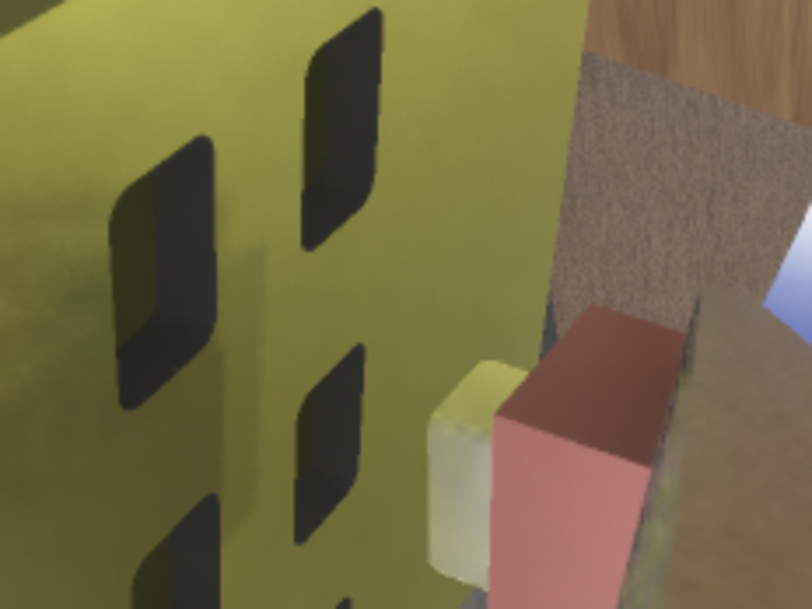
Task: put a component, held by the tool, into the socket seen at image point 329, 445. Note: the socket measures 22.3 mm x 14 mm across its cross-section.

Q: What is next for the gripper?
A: Swing the component's back end 2.4° down in the image and 4.5° away from the camera, pivoting on its tip. Shift the component 3 mm down in the image and 21 mm away from the camera. Then push it straight in.
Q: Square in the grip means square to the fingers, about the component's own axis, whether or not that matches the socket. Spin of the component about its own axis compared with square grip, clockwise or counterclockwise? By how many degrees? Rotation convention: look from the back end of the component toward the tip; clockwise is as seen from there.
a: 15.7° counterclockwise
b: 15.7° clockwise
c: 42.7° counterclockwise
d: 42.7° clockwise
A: a
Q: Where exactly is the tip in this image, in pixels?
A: [456, 464]
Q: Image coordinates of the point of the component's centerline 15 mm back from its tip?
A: [598, 514]
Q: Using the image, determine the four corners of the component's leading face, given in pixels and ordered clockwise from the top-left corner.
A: [485, 356], [481, 505], [428, 569], [427, 417]
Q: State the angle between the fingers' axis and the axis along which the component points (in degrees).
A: 69.4°
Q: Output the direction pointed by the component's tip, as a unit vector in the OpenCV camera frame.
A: [-0.91, -0.30, 0.28]
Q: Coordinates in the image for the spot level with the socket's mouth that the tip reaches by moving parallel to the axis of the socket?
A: [267, 386]
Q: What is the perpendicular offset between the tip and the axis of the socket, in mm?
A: 21 mm
